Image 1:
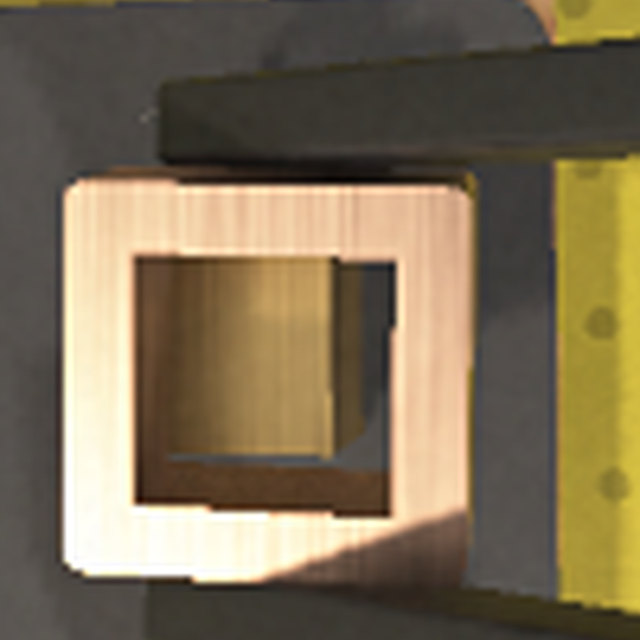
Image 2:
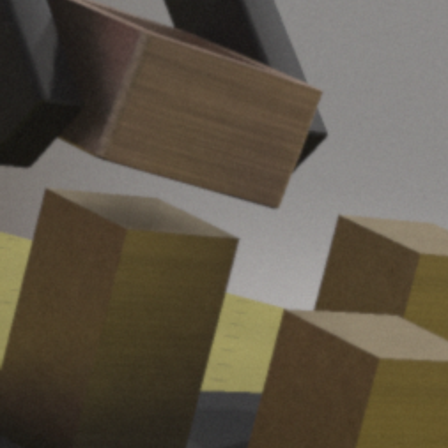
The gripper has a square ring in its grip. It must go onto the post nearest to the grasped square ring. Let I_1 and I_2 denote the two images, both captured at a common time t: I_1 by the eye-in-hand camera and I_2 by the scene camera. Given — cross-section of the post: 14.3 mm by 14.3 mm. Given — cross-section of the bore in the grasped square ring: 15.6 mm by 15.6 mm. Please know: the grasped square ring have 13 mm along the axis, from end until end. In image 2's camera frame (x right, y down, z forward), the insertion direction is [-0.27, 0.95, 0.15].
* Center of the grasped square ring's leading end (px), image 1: (286, 349)
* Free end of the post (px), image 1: (225, 349)
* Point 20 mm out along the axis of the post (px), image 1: (176, 356)
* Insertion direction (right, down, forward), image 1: [0.27, 0.02, 0.96]
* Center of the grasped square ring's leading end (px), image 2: (126, 153)
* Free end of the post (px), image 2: (142, 213)
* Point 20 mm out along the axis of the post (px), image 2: (190, 25)
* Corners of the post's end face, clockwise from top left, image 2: (45, 187), (157, 197), (239, 238), (127, 229)
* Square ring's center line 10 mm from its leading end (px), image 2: (160, 63)
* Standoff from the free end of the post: 5.0 mm
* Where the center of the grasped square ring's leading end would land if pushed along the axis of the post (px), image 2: (114, 199)
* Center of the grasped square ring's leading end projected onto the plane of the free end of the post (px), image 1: (294, 348)

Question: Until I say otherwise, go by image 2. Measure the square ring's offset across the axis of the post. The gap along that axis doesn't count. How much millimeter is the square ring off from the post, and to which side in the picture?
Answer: 3.0 mm to the left

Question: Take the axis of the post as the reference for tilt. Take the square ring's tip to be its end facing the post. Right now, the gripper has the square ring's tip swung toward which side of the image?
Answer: Left

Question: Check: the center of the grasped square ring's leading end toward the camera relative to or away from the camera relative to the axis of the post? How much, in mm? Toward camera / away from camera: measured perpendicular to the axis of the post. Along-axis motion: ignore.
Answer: 3.6 mm away

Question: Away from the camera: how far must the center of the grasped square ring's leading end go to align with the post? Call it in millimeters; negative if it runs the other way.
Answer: -3.6

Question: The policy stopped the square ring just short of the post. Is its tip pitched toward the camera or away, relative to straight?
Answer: Its tip is pitched toward the camera.

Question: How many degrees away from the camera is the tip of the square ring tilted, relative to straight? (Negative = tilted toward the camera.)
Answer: -5°

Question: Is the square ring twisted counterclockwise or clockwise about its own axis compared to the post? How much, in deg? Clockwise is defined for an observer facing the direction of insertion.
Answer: 2 degrees clockwise
